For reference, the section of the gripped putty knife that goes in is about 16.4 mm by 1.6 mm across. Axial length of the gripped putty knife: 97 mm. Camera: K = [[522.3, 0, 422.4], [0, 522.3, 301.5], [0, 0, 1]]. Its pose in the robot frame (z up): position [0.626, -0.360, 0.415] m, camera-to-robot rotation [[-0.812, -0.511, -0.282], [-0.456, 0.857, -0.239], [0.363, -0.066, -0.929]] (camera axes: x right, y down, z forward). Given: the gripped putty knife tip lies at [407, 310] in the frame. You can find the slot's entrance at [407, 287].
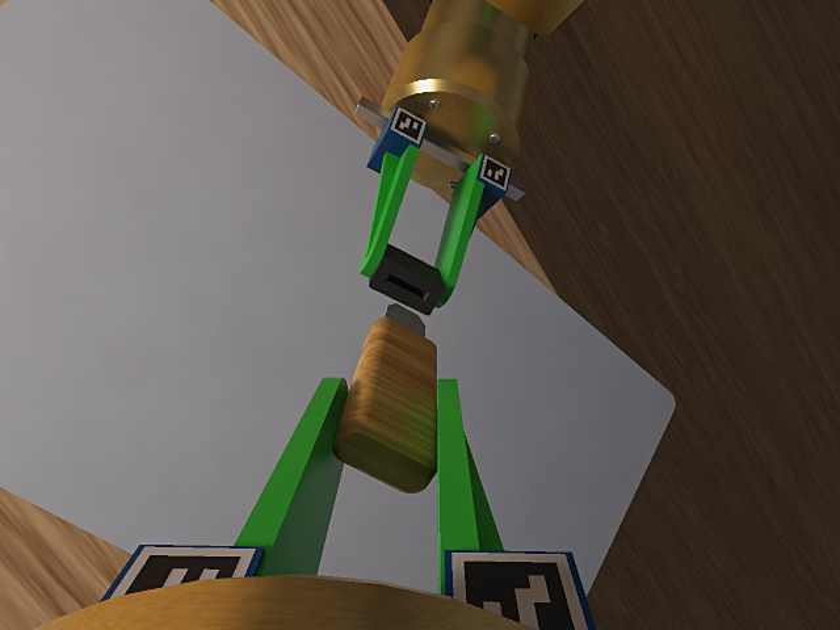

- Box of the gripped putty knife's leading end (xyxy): [395, 303, 418, 317]
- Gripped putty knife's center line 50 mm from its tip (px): [398, 366]
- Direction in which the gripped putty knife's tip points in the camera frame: [0.02, -0.33, 0.94]
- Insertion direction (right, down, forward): [-0.08, -0.39, 0.92]
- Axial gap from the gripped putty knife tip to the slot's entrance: 20.6 mm
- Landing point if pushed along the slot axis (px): [404, 291]
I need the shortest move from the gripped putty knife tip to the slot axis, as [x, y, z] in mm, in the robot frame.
[-0.1, -1.7, 1.0]
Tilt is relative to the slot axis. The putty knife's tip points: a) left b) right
b
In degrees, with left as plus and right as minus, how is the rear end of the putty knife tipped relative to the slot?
+5°
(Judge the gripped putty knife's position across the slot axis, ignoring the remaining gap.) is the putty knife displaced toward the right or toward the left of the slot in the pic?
toward the left
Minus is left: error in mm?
-1.4 mm
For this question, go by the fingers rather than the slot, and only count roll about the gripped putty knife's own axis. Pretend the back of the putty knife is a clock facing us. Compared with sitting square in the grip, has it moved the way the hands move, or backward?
It has moved the way the hands move, 30°.
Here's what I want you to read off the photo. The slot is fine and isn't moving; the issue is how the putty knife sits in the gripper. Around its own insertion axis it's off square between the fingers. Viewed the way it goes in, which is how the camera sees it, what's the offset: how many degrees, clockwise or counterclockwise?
30 degrees clockwise
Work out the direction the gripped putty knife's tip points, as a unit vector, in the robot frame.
[-0.12, -0.52, -0.85]
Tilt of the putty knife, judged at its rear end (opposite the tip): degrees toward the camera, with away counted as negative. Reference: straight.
4°
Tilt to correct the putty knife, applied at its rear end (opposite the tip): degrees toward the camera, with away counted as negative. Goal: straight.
-4°
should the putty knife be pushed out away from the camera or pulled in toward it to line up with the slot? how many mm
pulled in toward the camera, 1.4 mm
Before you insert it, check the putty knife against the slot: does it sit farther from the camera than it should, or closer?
Farther
